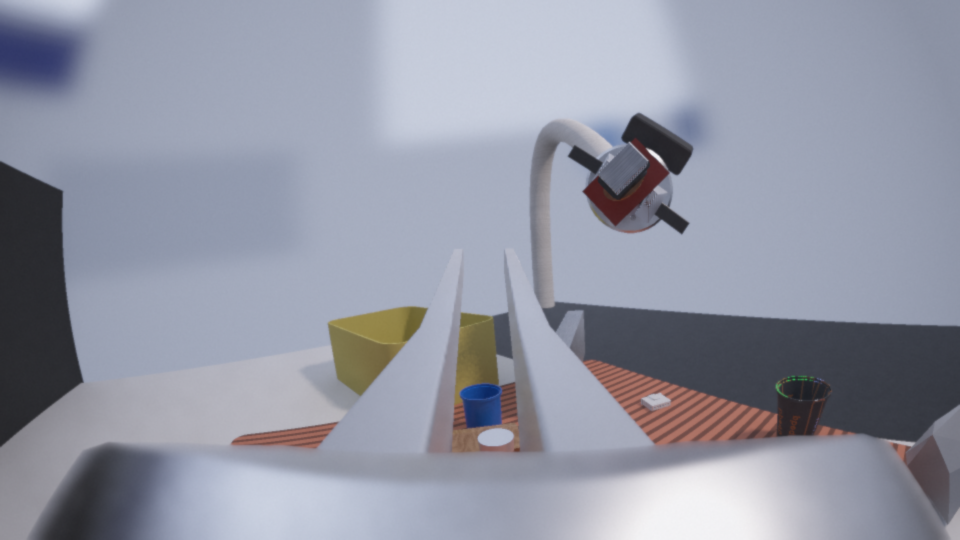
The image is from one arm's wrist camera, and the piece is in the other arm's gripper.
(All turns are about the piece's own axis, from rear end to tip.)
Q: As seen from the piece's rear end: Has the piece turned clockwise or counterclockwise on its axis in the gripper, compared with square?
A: Counterclockwise

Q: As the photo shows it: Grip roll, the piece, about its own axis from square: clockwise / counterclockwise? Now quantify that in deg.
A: Clockwise, 13°
